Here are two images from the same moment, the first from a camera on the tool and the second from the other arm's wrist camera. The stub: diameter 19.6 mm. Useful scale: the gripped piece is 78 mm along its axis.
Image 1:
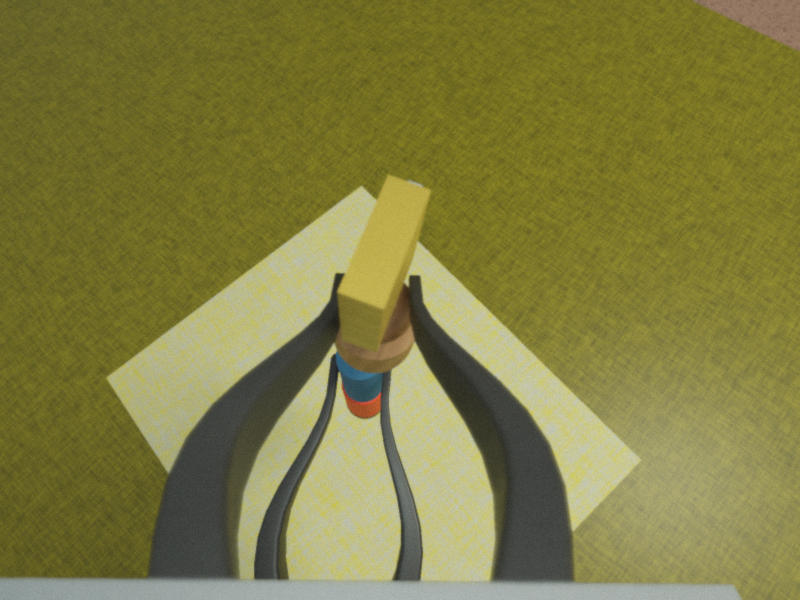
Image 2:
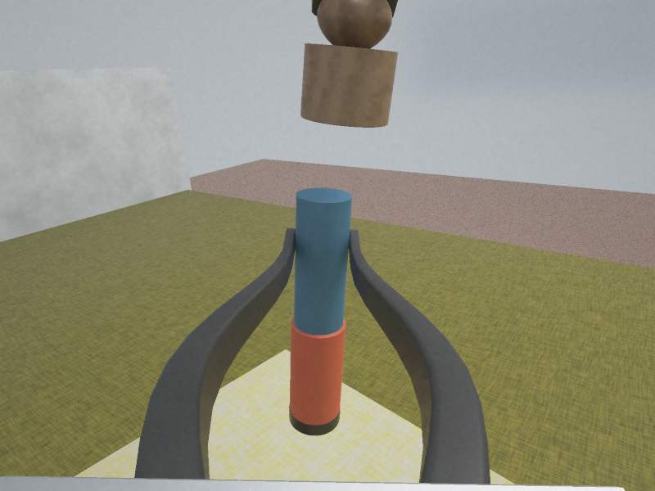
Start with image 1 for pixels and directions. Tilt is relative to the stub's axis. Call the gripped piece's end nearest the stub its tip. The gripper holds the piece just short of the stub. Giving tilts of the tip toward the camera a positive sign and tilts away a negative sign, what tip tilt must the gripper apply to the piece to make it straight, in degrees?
+2.1°

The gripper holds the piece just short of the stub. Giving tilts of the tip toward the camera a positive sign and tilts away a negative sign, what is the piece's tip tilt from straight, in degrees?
-2.1°

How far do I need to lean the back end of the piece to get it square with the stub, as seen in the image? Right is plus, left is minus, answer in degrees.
-2.1°

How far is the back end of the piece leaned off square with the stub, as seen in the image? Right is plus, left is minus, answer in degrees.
2.1°

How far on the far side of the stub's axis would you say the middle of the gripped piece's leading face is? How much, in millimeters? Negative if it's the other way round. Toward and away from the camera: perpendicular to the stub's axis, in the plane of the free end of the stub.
1.2

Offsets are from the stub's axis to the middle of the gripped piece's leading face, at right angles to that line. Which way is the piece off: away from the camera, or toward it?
away

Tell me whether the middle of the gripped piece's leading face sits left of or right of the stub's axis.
Right
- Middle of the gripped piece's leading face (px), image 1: [374, 333]
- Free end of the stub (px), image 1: [360, 355]
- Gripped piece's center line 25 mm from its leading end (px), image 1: [376, 312]
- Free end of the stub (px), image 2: [324, 194]
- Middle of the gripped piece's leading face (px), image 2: [344, 119]
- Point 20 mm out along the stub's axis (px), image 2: [326, 136]
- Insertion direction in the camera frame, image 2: [-0.05, 0.92, 0.38]
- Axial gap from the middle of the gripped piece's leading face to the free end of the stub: 25.4 mm
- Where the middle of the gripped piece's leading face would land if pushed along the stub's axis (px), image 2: [339, 193]
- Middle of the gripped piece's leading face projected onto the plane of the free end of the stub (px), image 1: [374, 351]

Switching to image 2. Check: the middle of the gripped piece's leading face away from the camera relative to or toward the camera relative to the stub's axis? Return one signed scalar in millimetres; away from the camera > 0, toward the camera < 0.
2.3

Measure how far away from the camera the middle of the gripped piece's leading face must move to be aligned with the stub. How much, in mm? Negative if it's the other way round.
-2.3

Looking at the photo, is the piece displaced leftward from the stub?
No

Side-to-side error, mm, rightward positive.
5.5 mm
